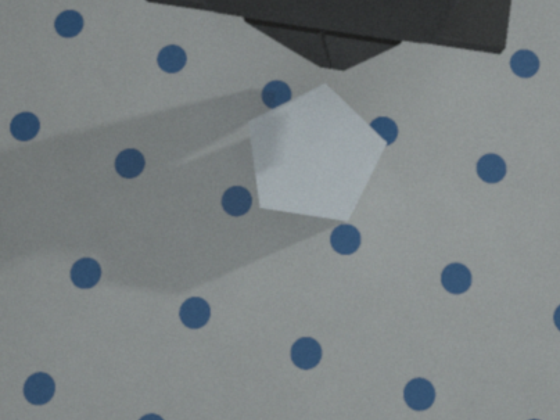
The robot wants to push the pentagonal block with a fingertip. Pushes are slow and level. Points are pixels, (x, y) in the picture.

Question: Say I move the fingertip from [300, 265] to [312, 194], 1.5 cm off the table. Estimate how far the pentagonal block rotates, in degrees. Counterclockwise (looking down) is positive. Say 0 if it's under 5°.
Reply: 0
